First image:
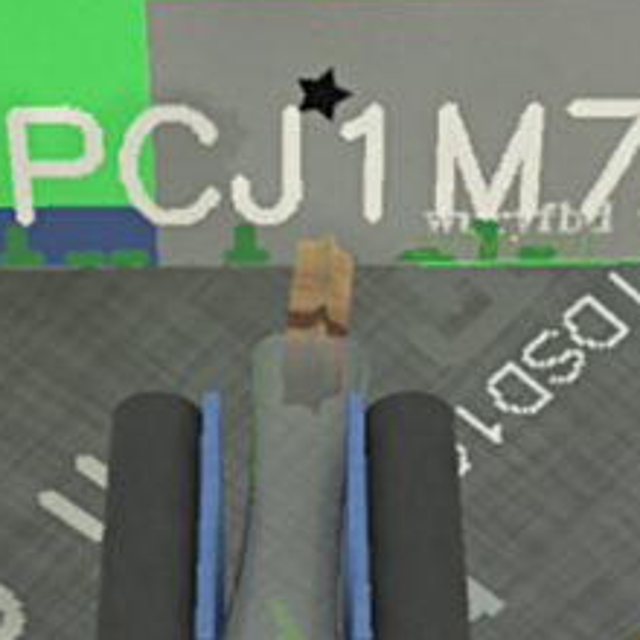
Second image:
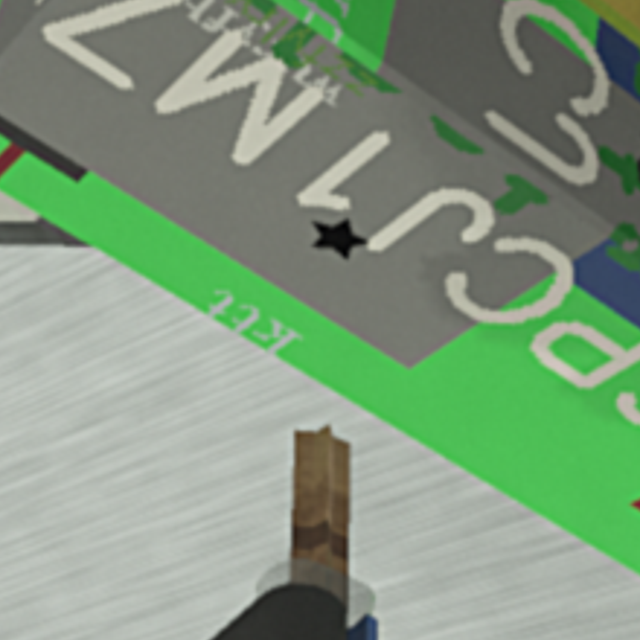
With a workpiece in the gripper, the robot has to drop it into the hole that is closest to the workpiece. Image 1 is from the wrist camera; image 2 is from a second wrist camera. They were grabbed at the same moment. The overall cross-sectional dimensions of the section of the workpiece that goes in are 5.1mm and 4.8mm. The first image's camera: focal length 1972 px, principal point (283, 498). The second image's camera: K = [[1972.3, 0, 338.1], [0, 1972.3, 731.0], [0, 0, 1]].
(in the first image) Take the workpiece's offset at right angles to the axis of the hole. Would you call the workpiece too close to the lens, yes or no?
No
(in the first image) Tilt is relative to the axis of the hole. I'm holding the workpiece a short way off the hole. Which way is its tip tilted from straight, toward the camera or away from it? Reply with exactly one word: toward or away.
toward
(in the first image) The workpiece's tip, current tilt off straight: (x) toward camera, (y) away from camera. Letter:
x
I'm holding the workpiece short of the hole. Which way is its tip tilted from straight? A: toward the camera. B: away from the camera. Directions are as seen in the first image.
A
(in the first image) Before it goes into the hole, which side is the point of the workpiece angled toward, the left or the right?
It's angled toward the right.
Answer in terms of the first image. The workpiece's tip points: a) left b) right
b
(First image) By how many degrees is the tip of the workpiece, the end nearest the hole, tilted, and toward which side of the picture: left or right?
5° to the right
